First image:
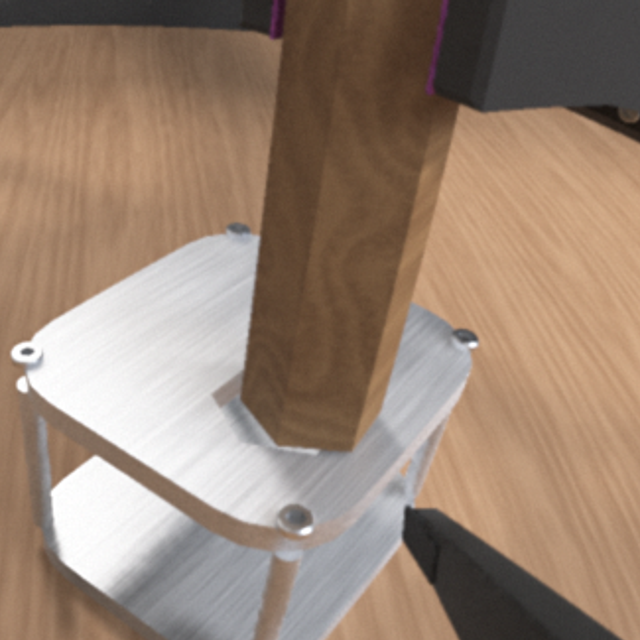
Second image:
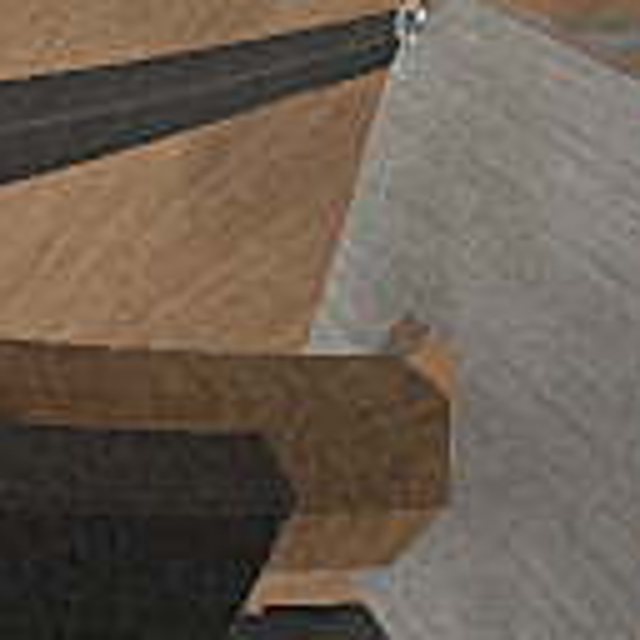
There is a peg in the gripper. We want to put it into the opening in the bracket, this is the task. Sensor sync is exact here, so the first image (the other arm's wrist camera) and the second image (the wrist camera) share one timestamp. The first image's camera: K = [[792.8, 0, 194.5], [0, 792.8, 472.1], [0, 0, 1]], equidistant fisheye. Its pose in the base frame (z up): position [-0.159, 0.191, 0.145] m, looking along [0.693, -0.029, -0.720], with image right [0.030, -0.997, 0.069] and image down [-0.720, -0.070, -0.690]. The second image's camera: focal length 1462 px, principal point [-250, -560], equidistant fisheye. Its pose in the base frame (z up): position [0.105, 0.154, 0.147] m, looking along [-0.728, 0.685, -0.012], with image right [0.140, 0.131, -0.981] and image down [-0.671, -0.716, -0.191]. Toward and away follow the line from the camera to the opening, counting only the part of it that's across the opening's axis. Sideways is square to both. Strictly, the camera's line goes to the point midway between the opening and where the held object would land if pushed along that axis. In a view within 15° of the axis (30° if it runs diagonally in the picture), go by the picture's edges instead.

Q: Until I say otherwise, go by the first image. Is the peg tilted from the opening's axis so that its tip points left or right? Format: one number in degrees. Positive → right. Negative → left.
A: +1

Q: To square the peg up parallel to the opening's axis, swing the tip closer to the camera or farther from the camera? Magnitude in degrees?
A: 0 deg

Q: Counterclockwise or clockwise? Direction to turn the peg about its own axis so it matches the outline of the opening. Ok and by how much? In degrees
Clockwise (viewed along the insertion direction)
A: clockwise, 6 deg
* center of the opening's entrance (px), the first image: [282, 405]
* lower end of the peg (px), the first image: [310, 408]
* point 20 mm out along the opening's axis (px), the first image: [299, 314]
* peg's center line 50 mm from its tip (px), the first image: [360, 150]
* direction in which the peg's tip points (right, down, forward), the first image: [-0.06, 0.69, 0.72]
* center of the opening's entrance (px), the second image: [404, 417]
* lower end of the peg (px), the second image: [399, 459]
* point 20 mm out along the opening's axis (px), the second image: [248, 421]
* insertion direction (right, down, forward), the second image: [0.98, 0.19, 0.01]
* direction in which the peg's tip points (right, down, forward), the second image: [0.98, 0.20, 0.00]
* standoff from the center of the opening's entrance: 0.3 mm
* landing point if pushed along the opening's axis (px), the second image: [401, 459]
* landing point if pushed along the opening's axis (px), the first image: [310, 409]
